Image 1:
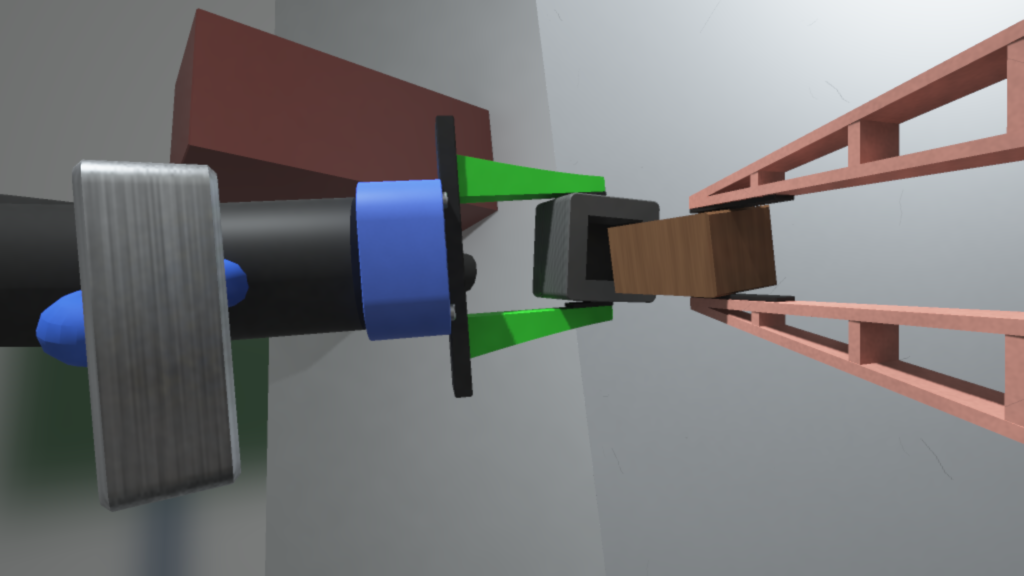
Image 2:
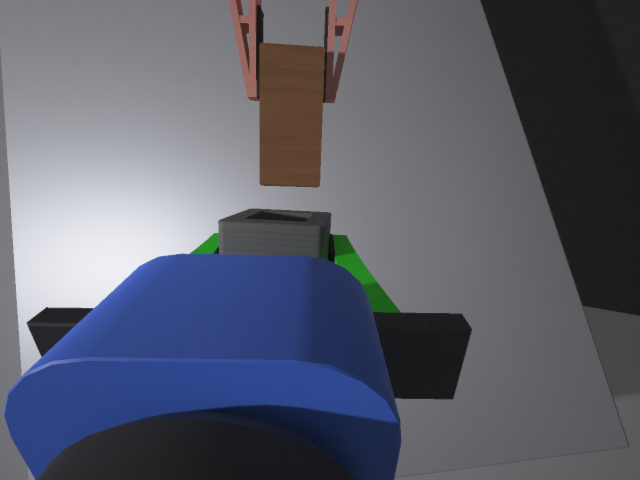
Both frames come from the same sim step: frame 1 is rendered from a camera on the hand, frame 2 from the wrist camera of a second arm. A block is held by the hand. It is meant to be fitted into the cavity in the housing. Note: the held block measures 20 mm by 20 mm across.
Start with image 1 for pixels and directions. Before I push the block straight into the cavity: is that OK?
Not yet. Turn the block 11° clockwise, as seen from its tail end. Shift the block 2.8 mm up in the image and 1.3 mm closer to the camera. Then guide it straight in.
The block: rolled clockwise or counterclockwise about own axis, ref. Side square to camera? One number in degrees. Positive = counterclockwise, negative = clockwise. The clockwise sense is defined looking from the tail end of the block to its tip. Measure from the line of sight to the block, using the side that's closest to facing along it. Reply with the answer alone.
4
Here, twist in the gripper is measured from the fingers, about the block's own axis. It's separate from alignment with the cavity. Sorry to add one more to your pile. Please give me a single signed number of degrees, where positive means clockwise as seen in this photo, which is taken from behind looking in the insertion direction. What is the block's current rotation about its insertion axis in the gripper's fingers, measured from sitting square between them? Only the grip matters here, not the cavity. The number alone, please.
-7
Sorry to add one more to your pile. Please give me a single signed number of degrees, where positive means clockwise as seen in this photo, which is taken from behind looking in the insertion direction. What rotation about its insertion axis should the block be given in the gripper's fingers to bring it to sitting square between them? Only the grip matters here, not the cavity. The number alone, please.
7
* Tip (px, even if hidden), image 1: [637, 256]
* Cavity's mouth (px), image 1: [614, 249]
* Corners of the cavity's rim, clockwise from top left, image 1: [588, 215], [642, 220], [640, 282], [585, 279]
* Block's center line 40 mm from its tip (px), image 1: [733, 250]
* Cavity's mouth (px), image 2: [281, 215]
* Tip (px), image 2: [290, 185]
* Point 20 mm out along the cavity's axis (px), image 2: [282, 159]
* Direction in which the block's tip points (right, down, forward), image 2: [-0.03, 0.98, 0.18]
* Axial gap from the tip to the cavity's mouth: 11.1 mm
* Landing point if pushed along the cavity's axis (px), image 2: [289, 215]
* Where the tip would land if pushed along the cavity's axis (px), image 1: [618, 257]
